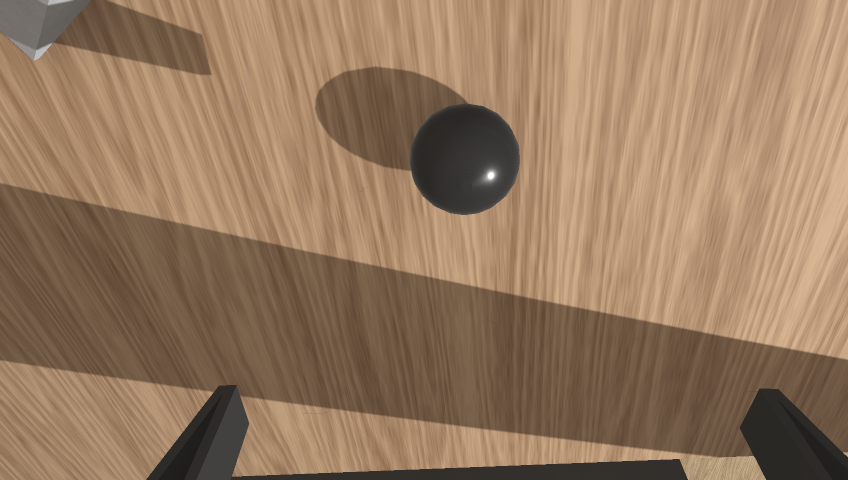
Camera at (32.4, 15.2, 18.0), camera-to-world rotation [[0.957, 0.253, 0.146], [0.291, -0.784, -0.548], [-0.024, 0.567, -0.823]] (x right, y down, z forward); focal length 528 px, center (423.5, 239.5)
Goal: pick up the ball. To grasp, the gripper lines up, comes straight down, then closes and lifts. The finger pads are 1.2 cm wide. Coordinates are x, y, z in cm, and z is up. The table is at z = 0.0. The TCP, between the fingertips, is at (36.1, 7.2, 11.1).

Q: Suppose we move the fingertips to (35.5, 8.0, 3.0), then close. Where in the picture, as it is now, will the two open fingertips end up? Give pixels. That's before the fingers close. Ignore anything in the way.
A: (305, 175) and (624, 173)

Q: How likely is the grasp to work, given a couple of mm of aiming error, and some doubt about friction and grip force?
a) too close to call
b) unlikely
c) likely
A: a

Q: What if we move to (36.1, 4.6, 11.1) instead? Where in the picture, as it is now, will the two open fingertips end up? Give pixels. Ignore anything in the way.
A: (231, 474) and (675, 479)
